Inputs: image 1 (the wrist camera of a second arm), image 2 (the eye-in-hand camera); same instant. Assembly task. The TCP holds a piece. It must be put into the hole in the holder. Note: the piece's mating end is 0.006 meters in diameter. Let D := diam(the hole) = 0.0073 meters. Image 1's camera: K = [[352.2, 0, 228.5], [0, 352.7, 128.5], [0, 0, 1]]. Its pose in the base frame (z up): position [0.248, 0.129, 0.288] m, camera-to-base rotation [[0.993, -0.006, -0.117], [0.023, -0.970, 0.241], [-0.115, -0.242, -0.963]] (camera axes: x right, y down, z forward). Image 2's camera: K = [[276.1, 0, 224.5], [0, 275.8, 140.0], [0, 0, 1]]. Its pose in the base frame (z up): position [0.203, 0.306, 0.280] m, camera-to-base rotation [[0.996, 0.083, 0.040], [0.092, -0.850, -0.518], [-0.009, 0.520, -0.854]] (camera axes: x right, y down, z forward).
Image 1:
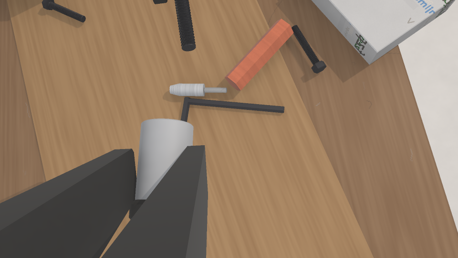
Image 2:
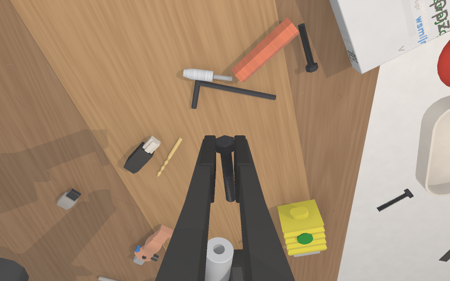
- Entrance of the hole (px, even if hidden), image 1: [167, 124]
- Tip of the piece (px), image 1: [188, 48]
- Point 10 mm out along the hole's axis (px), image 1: [169, 98]
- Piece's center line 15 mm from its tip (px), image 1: [183, 14]
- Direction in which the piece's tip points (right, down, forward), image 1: [0.16, 0.97, -0.20]
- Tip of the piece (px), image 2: [231, 198]
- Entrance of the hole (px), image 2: [218, 249]
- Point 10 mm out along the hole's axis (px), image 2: [220, 238]
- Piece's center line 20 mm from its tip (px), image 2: [228, 172]
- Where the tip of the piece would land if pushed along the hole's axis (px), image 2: [225, 237]
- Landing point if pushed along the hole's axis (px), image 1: [184, 130]
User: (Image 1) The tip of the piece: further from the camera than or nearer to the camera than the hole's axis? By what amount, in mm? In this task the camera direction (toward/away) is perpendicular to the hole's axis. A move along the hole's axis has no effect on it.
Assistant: 8 mm further
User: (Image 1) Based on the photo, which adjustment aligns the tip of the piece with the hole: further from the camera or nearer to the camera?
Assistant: Nearer
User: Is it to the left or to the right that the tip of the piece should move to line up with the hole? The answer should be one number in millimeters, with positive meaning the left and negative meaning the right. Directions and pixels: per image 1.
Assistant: 6
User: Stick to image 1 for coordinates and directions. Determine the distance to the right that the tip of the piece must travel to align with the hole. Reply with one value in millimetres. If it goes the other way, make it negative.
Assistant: -6
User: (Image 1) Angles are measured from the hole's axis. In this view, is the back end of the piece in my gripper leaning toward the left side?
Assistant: Yes
